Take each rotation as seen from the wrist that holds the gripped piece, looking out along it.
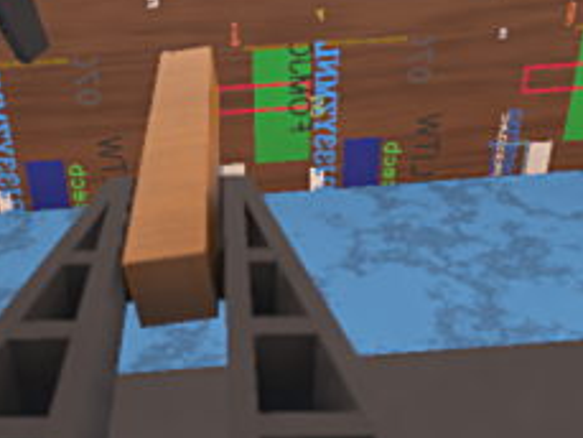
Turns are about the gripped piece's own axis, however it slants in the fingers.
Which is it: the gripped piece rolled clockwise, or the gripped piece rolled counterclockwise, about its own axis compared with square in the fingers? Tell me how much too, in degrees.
Counterclockwise, 8.4°

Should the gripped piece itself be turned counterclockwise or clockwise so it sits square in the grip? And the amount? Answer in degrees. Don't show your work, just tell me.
Clockwise, 8.4°
